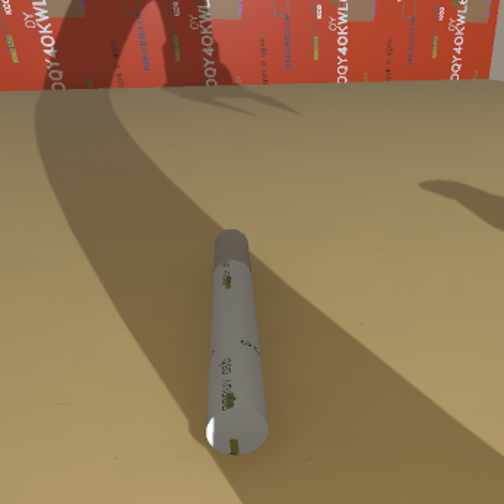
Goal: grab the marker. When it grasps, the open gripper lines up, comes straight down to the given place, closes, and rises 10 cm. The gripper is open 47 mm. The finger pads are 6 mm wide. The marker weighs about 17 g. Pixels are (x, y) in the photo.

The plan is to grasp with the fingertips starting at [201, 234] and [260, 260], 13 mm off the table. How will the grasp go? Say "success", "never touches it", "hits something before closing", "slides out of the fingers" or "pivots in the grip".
slides out of the fingers
